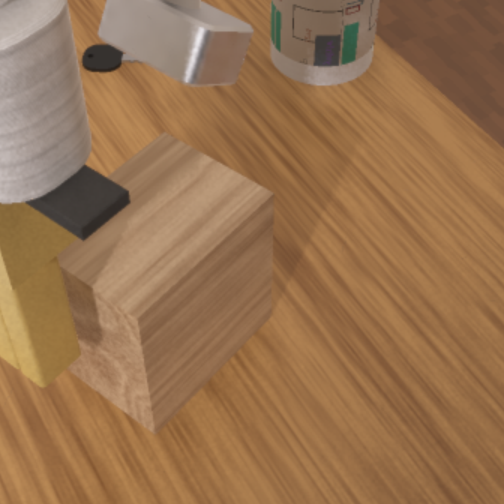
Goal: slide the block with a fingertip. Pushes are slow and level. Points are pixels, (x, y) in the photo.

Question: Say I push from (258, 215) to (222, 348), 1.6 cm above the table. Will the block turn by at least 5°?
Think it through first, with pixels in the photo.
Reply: In the photo, it goes mostly down.
The center of mass is at (159, 283). Projected to the push's height, it's at (164, 320).
The push's line passes right of the center of mass.
Pushing down, right of the center of mass, turns it clockwise.
Answer: Yes
